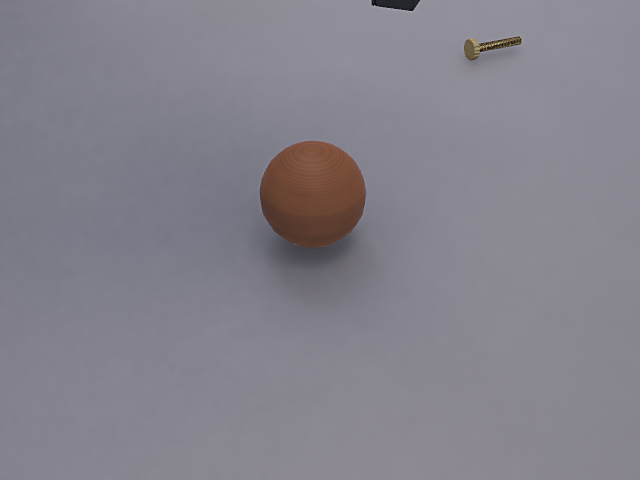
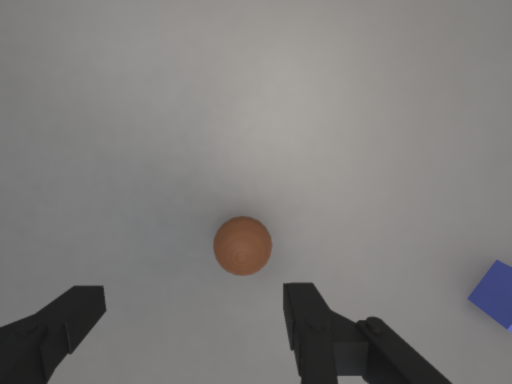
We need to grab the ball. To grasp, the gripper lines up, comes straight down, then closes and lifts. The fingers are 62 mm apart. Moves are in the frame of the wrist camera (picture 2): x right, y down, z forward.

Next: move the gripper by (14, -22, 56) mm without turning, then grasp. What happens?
It slips out as the fingers close.

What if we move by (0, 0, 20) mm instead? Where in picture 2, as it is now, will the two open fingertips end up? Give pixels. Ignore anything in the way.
(129, 281) and (278, 279)

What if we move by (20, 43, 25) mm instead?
(180, 376) and (322, 373)

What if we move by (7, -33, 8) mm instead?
(135, 203) and (300, 201)

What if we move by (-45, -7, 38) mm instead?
(51, 254) and (181, 253)

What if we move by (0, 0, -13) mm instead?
(83, 313) and (286, 310)

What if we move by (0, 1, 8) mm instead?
(116, 292) and (280, 290)

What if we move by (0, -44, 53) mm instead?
(156, 178) and (273, 177)

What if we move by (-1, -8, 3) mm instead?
(108, 273) and (280, 271)
